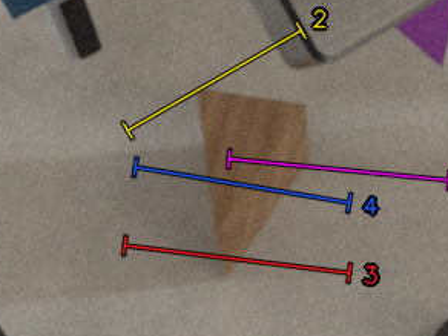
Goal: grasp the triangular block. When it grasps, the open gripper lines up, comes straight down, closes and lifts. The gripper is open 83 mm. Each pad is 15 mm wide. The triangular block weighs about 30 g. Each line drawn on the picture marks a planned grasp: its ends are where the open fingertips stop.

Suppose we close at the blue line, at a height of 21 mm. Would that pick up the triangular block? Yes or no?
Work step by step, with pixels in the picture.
Open fingertips: (135, 167) and (349, 202)
Way in: clear.
The fingers overlap it by 23 mm from their tips.
Width at the pads: 28 mm
Once gripped, the pads press on it about 20° from head-on.
Weight: about 30 g
Center of mass: (244, 167), 7 mm horizontally from the middle of where it's gripped
The pads can hold that.
Answer: Yes
